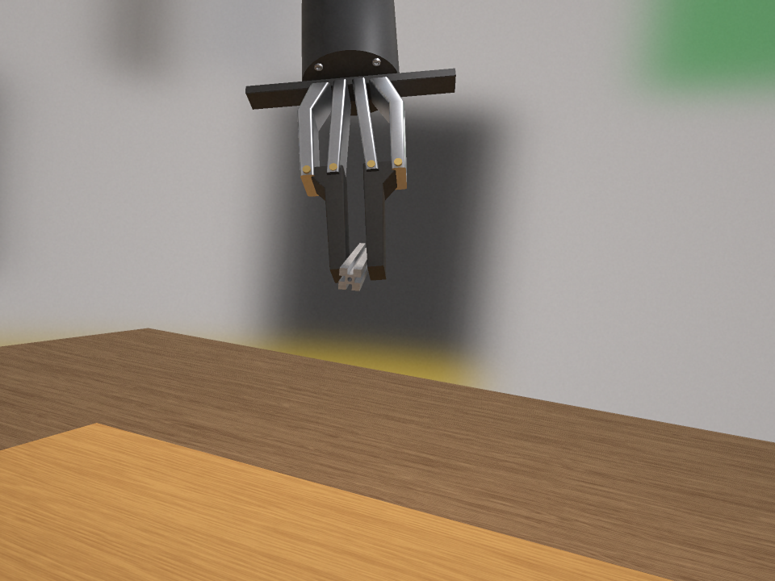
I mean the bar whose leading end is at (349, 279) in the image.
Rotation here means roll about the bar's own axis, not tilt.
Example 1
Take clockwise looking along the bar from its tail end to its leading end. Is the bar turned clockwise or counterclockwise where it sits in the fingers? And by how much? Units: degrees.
10° counterclockwise
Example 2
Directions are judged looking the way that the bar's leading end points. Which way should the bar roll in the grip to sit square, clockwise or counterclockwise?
clockwise
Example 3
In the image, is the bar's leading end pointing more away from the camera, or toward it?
toward
